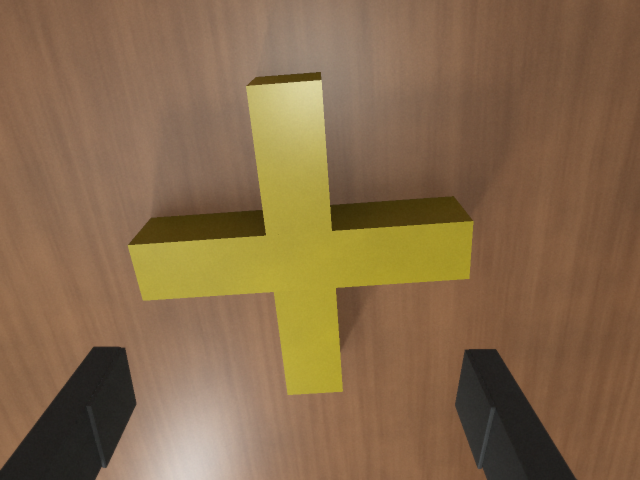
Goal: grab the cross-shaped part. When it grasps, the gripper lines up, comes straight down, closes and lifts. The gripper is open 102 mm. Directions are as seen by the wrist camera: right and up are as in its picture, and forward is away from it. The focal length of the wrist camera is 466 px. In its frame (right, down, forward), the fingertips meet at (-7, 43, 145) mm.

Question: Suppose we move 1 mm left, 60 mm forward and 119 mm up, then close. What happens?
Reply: It's held firmly, and lifts cleanly.

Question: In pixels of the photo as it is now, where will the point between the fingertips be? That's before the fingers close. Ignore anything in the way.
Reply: (300, 67)

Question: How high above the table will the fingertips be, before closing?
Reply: 3 mm
